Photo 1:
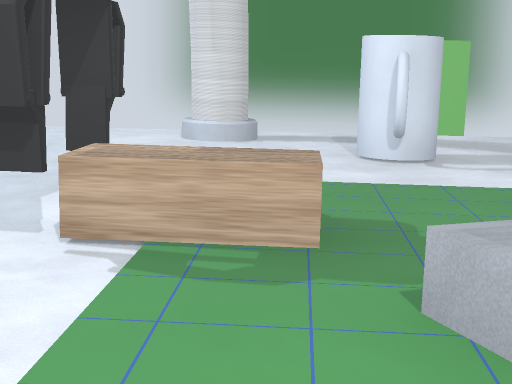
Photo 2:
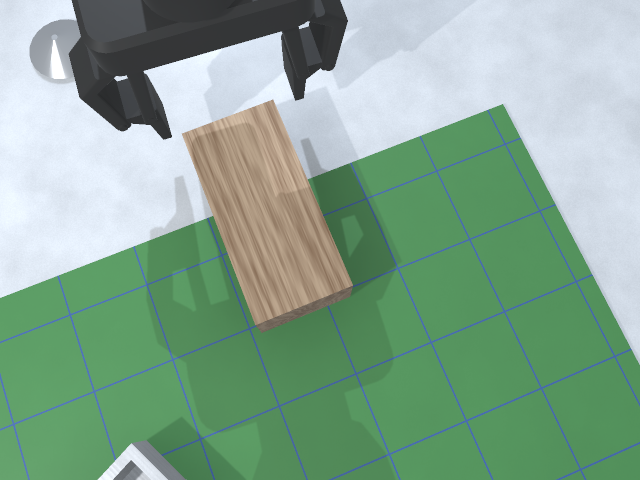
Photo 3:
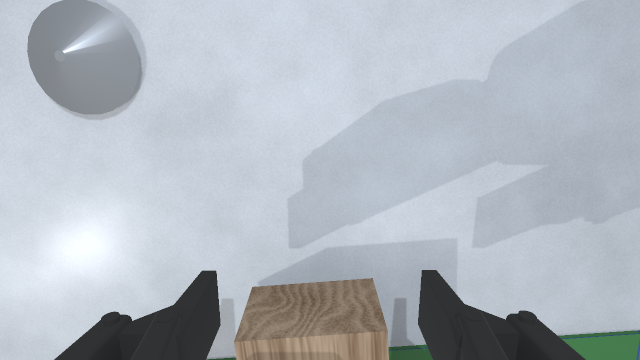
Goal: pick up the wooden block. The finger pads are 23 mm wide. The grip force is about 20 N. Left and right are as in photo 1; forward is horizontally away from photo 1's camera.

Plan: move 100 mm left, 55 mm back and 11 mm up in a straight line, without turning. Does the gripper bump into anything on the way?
No.
